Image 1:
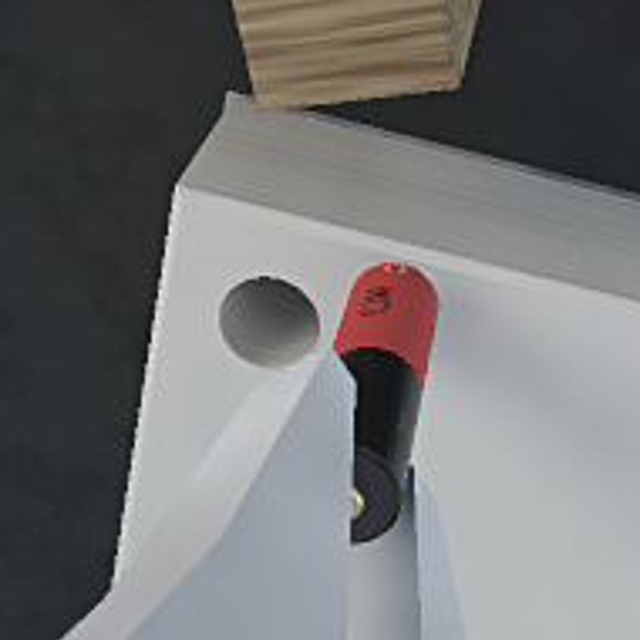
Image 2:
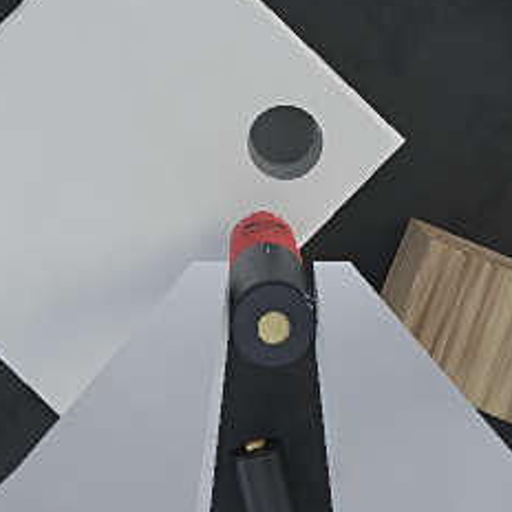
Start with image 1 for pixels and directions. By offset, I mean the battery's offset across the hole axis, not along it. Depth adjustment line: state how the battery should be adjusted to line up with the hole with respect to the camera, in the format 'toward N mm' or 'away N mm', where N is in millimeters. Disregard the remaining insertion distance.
away 9.8 mm
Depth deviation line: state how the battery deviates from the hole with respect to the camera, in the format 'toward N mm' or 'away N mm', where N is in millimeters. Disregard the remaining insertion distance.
toward 9.8 mm
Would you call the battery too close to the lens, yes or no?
Yes
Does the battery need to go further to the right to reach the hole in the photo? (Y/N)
N
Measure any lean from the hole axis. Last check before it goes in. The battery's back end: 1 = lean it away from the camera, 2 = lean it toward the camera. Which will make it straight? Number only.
1
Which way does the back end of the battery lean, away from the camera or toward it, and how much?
Toward the camera, 3 degrees.
